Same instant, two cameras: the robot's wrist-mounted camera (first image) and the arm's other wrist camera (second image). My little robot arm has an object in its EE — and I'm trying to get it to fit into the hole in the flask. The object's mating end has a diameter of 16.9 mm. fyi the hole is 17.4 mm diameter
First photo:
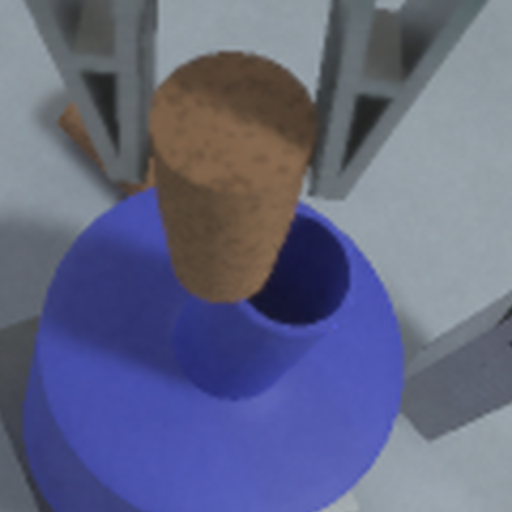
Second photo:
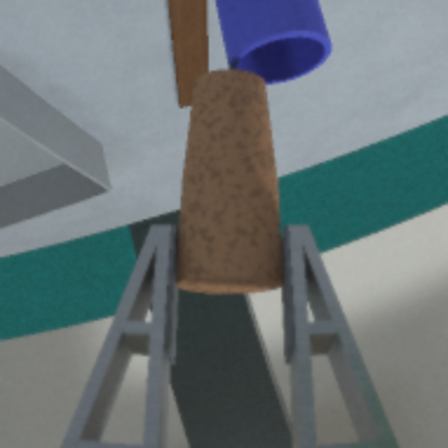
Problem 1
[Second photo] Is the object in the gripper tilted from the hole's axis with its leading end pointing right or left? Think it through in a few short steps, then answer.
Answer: Leading end at (229, 86)
30 mm back along its center line: (229, 241)
If it were straight, that would be at (261, 239)
The difference has a component of 30.6 px left
At about 5.84 px/mm, that's 30.6 / 5.84 = 5.2 mm
Its back end leans asin(5.2 / 30) = 10° that way, so its leading end points right
So: Right
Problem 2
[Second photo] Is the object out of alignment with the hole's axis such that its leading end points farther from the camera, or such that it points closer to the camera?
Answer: Farther
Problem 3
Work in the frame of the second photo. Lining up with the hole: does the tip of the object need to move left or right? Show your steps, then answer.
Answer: Leading end at (229, 86), hole at (281, 61)
Gap along the axis ≈ 2.9 mm
Pushed straight in, it lands at (227, 73)
Its miss has a component of 55.7 px left
Scale that way ≈ 5.19 px/mm
Offset = 55.7 / 5.19 = 10.7 mm
So: Right
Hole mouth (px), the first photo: (291, 267)
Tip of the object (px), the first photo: (221, 257)
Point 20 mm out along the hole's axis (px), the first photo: (334, 215)
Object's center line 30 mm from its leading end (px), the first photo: (230, 153)
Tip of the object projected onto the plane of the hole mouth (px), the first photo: (217, 264)
